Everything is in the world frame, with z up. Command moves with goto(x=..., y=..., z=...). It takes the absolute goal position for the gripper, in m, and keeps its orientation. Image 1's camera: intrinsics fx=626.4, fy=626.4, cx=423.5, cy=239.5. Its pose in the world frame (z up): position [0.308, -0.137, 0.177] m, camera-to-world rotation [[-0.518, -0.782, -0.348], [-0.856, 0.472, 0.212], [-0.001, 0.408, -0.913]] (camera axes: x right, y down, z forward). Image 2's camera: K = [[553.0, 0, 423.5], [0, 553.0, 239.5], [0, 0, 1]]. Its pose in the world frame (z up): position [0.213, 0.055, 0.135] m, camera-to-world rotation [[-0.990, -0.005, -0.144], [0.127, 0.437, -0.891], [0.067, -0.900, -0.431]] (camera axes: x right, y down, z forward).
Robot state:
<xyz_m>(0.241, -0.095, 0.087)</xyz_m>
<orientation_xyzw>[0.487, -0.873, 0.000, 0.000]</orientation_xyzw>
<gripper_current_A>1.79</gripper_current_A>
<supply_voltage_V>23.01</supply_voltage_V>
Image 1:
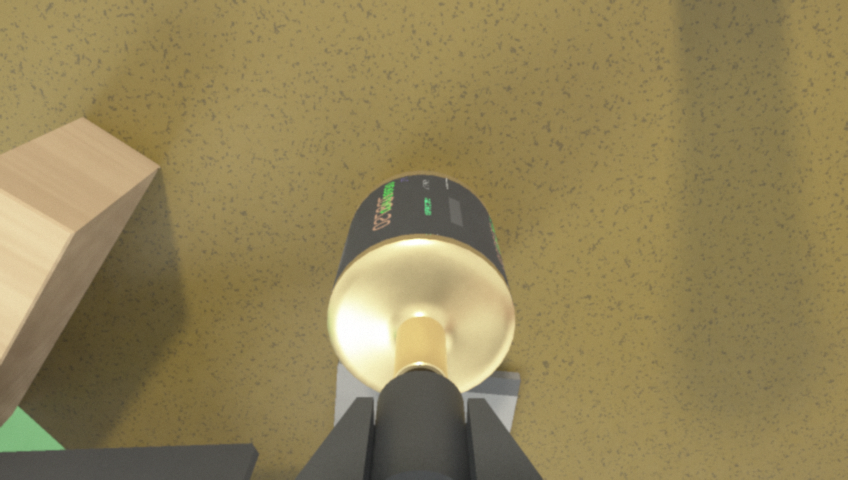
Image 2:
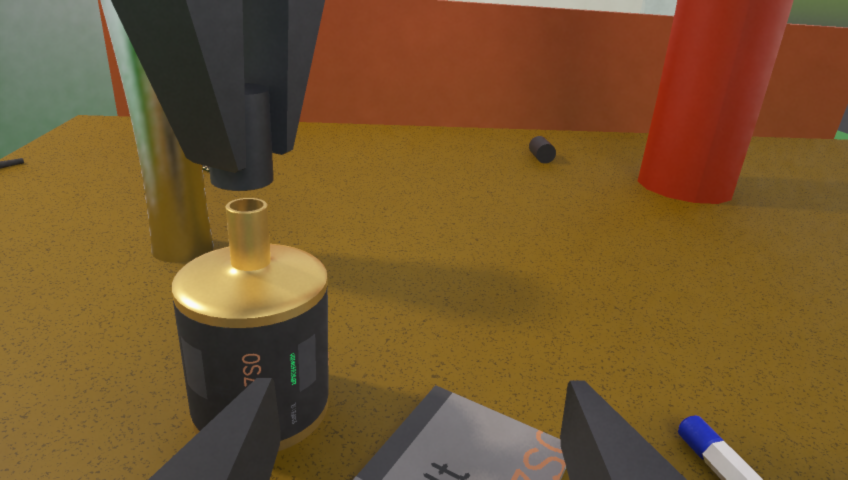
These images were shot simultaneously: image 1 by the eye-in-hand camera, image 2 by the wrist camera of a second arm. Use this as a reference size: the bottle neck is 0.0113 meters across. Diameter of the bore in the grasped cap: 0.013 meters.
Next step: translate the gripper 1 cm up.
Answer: goto(x=0.241, y=-0.095, z=0.097)
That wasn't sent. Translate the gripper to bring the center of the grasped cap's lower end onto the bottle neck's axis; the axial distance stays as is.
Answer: goto(x=0.240, y=-0.095, z=0.087)
